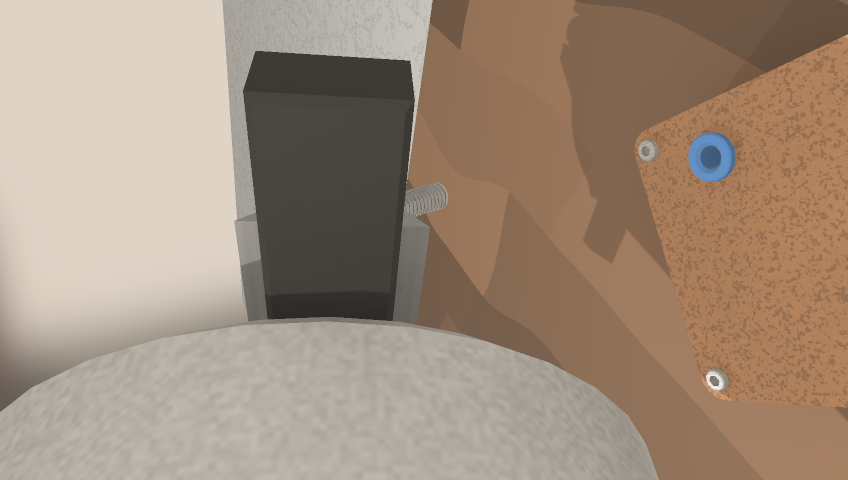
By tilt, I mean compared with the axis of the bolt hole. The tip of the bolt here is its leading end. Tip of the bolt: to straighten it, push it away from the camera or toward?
Toward
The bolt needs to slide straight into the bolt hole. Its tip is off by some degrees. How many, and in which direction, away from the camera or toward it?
8 degrees, away from the camera.
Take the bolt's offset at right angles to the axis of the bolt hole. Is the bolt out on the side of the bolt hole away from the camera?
No
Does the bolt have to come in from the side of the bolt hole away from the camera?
No
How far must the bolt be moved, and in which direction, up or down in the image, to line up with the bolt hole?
3.0 mm down
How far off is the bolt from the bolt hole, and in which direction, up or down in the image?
3.0 mm up
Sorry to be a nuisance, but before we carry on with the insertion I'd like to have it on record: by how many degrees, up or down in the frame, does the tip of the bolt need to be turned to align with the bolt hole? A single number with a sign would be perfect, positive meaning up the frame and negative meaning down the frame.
-4°
